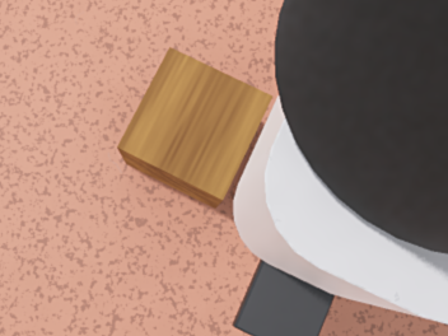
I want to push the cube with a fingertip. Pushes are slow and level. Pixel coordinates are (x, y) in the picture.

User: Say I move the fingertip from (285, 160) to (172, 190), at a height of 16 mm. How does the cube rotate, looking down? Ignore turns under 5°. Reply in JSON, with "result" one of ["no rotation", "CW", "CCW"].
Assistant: {"result": "CW"}
